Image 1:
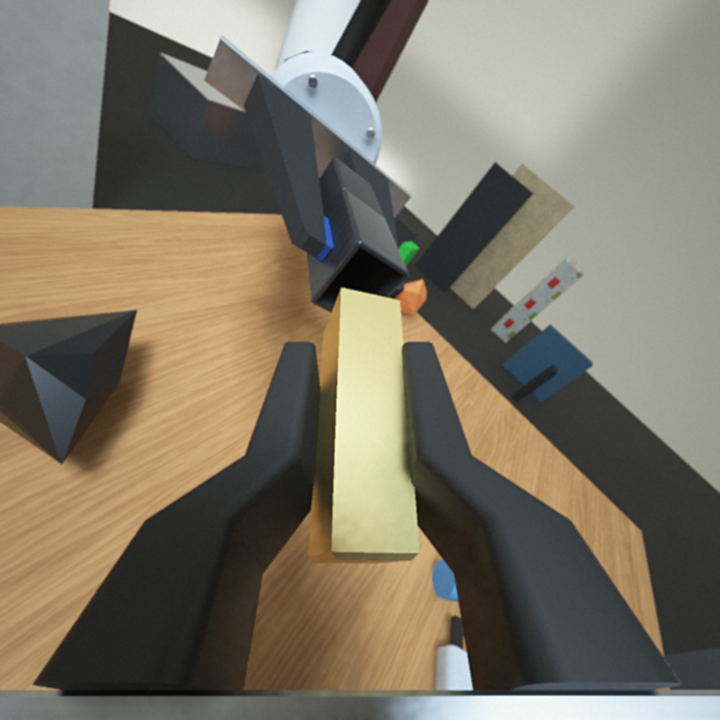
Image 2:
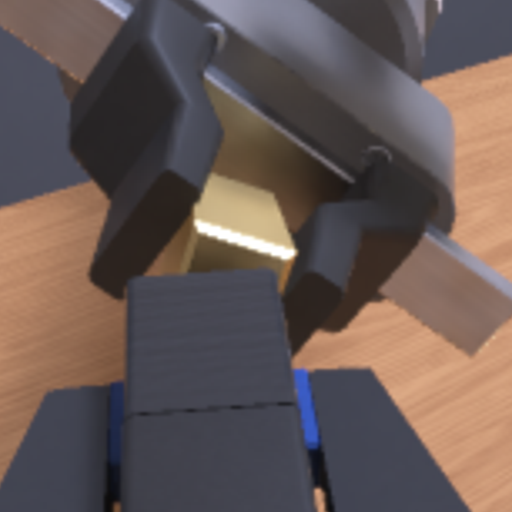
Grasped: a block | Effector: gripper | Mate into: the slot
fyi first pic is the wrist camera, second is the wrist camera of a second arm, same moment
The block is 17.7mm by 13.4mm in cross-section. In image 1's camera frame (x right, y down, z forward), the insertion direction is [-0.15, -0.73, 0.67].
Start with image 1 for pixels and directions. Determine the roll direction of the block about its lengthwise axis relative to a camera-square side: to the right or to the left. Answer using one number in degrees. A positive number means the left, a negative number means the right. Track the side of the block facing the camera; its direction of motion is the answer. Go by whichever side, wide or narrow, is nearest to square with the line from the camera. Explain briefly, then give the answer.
Across its leading end, its midline runs from [335, 311] to [381, 320]
Square to the camera, that would run from [334, 315] to [382, 315]
So it's rolled about 17° to the right
=> -17
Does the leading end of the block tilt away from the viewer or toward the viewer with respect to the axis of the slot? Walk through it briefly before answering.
If it were straight, the block would be seen about 41° from end-on
It's seen about 51° from end-on
Its back end leans 51 - 41 = 10° away from the viewer, so its leading end points toward the viewer
=> Toward
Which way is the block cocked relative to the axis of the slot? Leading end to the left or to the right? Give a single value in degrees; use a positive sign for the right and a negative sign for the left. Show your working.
Leading end at [358, 315]
50 mm back along its center line: [358, 555]
If it were straight, that would be at [411, 541]
The difference has a component of 58.8 px to the left
At about 6.49 px/mm, that's 58.8 / 6.49 = 9.1 mm
Its back end leans asin(9.1 / 50) = 10° that way, so its leading end points to the right
=> 10
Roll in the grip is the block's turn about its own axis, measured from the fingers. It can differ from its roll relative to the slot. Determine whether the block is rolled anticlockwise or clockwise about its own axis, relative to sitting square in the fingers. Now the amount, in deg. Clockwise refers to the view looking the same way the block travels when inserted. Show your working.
Across its leading end, its midline runs from [335, 311] to [381, 320]
Square in the fingers, that would run from [334, 315] to [382, 315]
So it's rolled about 18° clockwise
=> 18° clockwise
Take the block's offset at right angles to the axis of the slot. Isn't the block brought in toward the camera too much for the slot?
Yes
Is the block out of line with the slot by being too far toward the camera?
Yes
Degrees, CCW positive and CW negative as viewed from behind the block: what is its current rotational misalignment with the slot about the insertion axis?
22°
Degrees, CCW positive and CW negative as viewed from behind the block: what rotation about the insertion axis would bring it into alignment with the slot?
-22°
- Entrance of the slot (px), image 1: [359, 288]
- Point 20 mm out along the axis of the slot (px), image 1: [372, 340]
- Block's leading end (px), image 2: [224, 303]
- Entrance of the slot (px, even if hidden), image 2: [207, 353]
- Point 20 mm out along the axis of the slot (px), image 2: [201, 280]
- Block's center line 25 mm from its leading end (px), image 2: [219, 264]
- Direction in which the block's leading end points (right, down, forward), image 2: [0.04, 0.31, -0.95]
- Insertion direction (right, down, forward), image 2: [0.05, 0.53, -0.84]
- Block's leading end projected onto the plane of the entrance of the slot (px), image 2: [229, 351]
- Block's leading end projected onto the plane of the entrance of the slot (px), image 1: [351, 284]
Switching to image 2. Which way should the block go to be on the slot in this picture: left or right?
left
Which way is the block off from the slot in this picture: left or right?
right
